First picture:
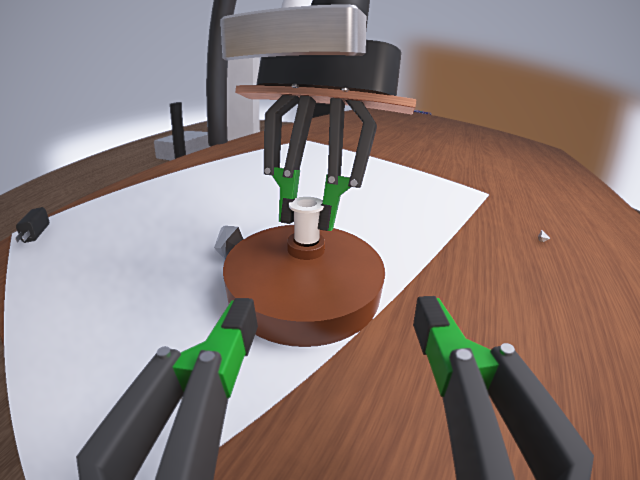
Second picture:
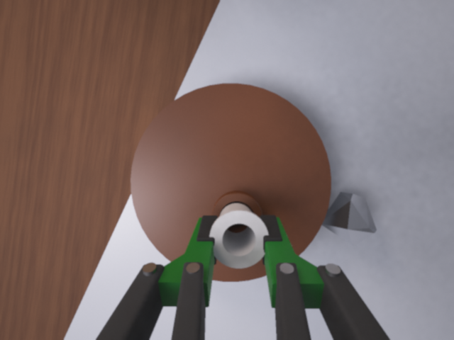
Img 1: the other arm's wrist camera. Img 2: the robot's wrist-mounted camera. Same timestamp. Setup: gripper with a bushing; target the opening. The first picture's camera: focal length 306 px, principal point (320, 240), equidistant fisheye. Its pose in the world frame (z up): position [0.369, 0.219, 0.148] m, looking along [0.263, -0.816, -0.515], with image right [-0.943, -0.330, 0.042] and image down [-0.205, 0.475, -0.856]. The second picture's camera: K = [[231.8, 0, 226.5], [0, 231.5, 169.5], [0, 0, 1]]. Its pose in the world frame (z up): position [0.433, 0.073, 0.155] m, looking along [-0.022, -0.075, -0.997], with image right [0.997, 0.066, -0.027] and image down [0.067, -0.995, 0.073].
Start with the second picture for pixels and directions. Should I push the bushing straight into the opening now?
Yes. It's lined up and straight, so push it straight in.
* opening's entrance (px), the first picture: (306, 239)
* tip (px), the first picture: (306, 237)
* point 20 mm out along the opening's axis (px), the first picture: (306, 215)
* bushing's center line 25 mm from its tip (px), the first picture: (306, 206)
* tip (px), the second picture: (236, 220)
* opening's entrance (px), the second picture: (237, 218)
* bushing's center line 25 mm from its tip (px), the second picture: (238, 237)
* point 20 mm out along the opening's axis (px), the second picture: (237, 231)
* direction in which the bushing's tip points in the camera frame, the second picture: [0.00, -0.08, 1.00]
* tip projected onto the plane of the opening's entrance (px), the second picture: (236, 219)
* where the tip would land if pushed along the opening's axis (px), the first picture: (306, 239)
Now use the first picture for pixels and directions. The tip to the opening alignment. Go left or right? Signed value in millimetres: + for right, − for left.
-0.5
